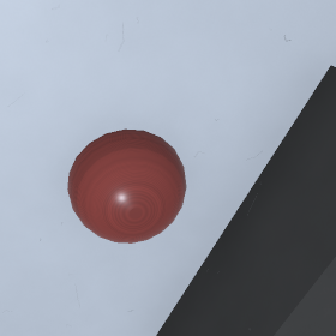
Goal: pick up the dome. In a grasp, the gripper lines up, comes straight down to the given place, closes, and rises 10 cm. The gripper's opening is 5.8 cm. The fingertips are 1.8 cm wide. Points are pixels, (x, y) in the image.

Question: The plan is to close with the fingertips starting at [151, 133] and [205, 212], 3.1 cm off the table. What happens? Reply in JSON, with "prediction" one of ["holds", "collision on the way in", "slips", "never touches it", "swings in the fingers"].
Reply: {"prediction": "never touches it"}
